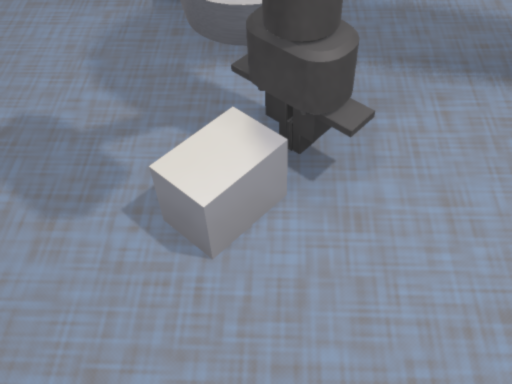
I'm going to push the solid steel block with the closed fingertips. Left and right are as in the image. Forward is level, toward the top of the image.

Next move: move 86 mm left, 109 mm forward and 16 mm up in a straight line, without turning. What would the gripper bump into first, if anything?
Nothing
